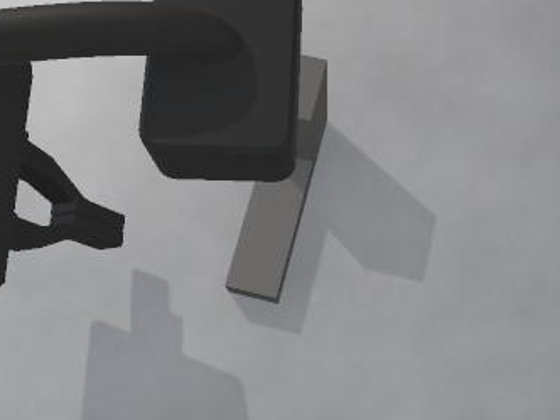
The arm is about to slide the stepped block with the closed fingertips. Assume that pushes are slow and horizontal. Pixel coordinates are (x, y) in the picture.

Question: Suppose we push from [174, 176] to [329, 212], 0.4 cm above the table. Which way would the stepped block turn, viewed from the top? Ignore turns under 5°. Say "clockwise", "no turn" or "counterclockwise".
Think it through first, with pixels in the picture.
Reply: In the picture, it goes mostly right.
The center of mass is at [285, 156]. Projected to the push's height, it's at [287, 170].
The push's line passes below the center of mass.
Pushing right, below the center of mass, turns it counterclockwise.
Answer: counterclockwise
